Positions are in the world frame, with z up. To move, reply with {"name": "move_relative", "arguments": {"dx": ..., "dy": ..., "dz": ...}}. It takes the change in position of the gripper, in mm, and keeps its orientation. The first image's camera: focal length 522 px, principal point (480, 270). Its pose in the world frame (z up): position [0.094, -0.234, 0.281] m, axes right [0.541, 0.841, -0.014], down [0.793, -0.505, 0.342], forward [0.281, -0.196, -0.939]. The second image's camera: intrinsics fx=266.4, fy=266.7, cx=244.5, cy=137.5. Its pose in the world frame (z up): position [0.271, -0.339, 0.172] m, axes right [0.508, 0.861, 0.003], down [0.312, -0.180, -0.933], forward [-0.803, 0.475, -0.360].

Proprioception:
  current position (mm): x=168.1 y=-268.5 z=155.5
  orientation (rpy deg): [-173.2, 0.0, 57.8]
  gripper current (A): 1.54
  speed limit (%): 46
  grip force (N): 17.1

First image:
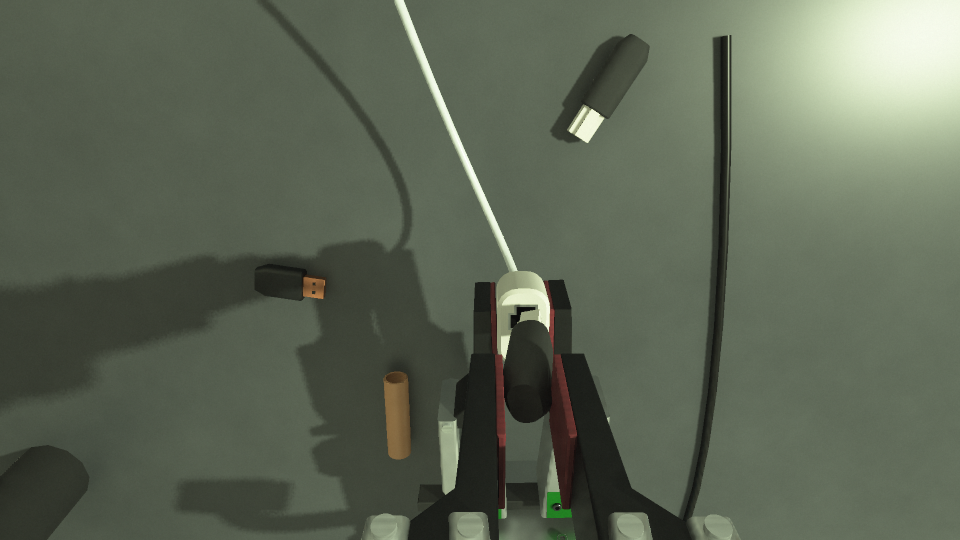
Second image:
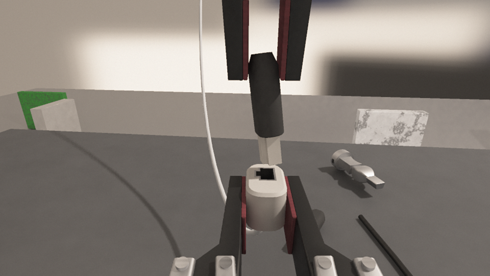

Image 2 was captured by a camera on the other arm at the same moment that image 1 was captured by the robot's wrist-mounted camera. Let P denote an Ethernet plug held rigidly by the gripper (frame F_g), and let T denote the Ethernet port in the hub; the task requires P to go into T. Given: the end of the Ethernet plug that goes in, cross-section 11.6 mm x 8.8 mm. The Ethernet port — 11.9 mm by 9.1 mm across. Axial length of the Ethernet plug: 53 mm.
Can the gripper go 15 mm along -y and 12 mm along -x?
{"name": "move_relative", "arguments": {"dx": -12.0, "dy": -15.0, "dz": 0.0}}
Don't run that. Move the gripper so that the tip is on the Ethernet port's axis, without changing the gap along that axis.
{"name": "move_relative", "arguments": {"dx": 0.1, "dy": -2.9, "dz": 0.0}}
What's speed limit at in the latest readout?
46%
